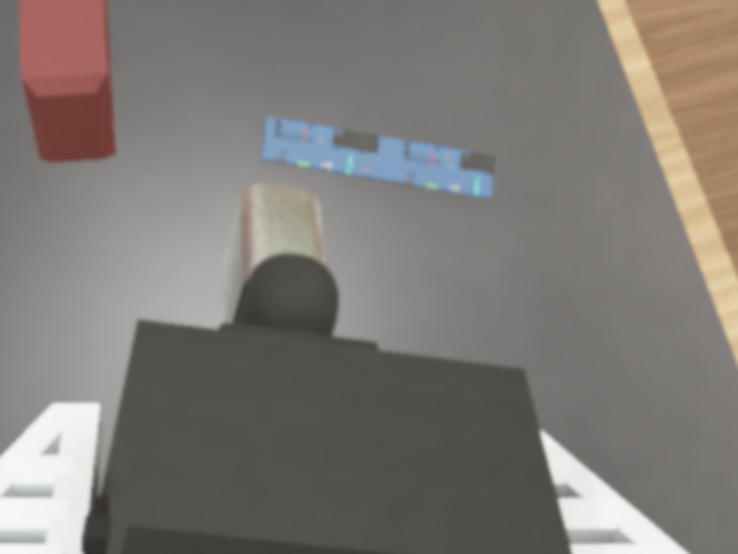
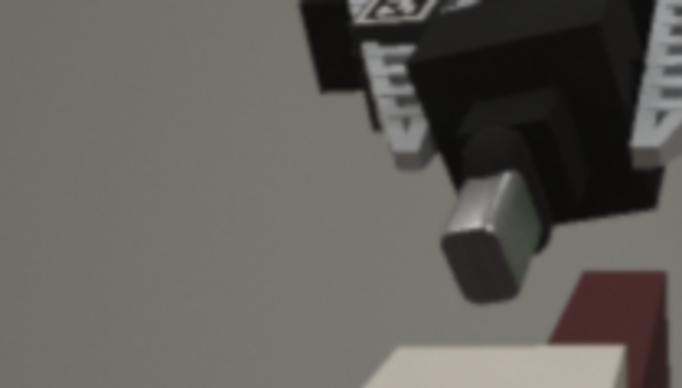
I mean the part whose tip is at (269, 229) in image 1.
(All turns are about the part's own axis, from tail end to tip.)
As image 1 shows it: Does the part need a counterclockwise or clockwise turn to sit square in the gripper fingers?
counterclockwise
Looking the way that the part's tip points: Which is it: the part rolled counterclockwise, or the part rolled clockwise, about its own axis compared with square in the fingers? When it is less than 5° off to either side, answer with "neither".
clockwise
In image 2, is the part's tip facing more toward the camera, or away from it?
toward
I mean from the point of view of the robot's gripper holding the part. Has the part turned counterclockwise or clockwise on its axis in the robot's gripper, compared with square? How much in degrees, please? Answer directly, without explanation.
clockwise, 10°
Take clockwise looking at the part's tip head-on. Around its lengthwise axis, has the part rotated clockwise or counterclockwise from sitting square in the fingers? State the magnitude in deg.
counterclockwise, 10°
